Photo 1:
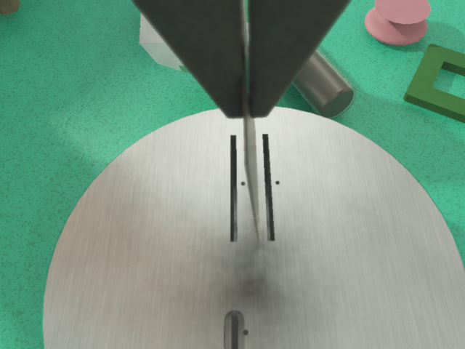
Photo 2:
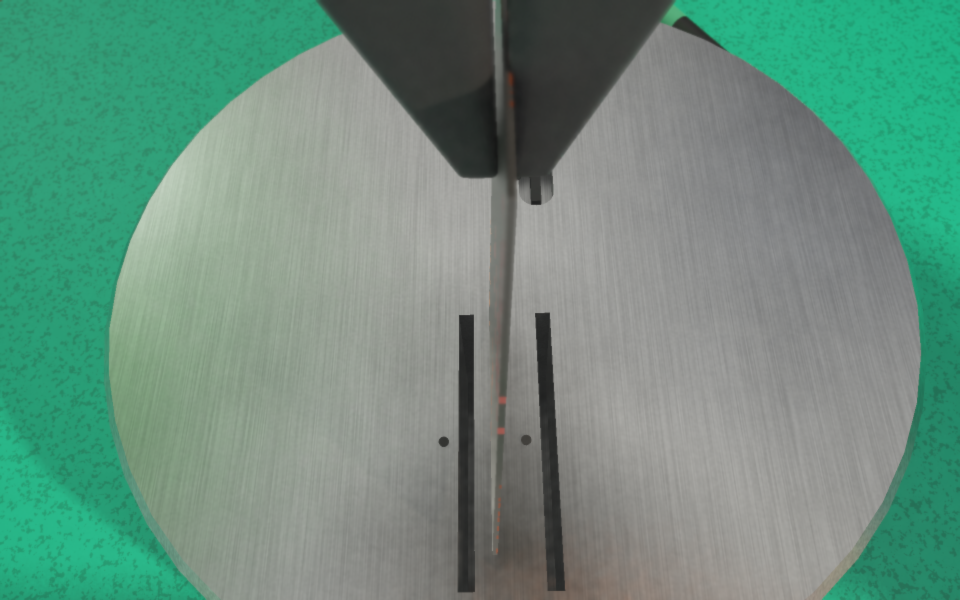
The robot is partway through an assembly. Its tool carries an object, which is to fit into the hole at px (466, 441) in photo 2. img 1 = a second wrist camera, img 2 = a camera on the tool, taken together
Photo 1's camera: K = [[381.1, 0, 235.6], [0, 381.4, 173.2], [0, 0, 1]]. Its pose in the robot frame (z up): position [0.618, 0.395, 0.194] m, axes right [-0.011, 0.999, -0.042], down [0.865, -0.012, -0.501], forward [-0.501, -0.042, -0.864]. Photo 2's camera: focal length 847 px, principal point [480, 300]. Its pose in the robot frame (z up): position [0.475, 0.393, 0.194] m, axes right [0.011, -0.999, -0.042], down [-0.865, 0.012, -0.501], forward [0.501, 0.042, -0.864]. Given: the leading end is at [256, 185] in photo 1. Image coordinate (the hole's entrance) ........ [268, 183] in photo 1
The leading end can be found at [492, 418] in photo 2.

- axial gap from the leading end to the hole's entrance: 3.9 mm
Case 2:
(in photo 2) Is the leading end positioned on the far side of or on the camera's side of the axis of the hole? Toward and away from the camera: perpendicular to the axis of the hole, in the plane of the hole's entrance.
far side
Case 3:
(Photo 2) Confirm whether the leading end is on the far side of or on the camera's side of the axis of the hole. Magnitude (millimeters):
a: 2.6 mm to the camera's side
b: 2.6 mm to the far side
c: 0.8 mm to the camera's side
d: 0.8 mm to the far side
b
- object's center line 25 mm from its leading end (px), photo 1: [254, 163]
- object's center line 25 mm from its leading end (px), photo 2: [495, 342]
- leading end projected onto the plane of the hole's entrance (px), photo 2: [493, 425]
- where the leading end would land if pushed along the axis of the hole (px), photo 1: [256, 189]
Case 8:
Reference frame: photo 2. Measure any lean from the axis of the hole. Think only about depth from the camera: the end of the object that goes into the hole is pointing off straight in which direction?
Toward the camera
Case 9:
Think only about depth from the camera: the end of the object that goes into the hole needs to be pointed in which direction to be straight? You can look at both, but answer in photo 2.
Away from the camera
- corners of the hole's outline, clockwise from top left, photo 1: [262, 133], [268, 133], [274, 240], [267, 241]
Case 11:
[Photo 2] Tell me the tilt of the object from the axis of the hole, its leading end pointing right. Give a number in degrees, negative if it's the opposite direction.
-3.5
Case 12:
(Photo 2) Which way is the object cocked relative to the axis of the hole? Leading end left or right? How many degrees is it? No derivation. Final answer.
3.5° left
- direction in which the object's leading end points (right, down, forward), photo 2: [0.00, 0.62, 0.79]
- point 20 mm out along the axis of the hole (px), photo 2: [459, 400]
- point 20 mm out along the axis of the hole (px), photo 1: [269, 160]
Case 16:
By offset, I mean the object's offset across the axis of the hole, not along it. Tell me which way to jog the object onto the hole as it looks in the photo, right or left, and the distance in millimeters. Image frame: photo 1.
Right, 5.0 millimeters
